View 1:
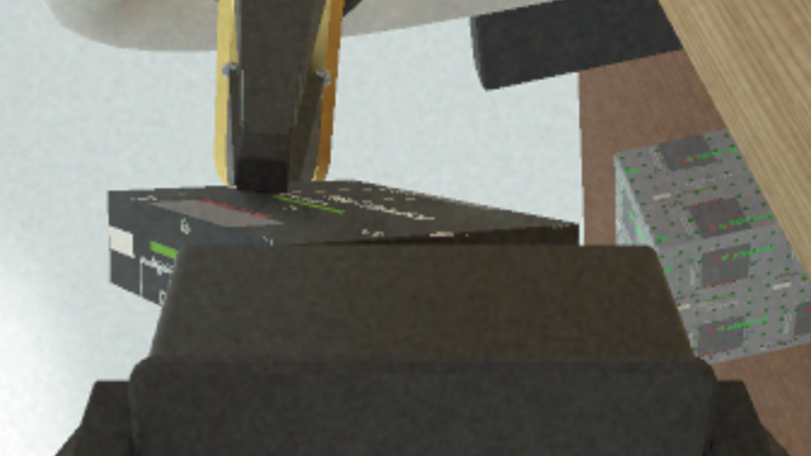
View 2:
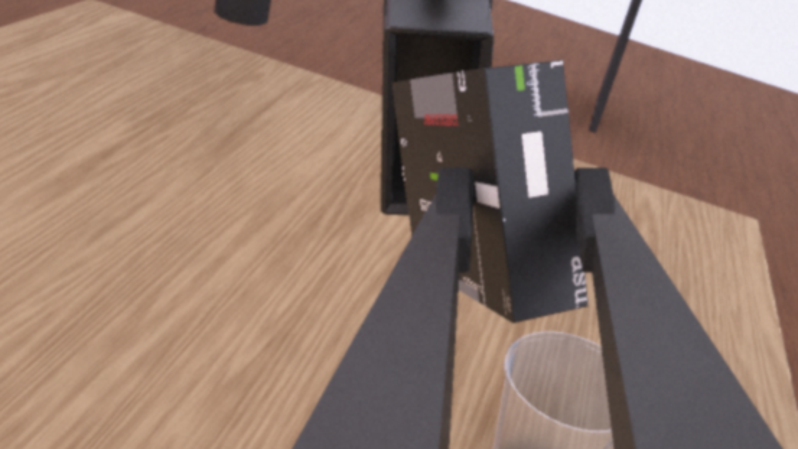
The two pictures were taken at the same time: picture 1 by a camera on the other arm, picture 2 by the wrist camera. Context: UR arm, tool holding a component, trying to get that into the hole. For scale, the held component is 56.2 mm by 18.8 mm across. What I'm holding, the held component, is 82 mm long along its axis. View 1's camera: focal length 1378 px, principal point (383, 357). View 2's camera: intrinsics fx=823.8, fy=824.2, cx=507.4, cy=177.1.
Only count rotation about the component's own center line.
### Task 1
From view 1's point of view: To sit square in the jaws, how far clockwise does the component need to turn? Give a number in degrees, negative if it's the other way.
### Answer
-6.8
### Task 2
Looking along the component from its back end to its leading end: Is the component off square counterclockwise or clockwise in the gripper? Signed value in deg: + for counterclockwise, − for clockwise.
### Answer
6.8
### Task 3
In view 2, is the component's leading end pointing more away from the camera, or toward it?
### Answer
Away
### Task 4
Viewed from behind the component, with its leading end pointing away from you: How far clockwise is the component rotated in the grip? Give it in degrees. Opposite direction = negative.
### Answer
-6.8
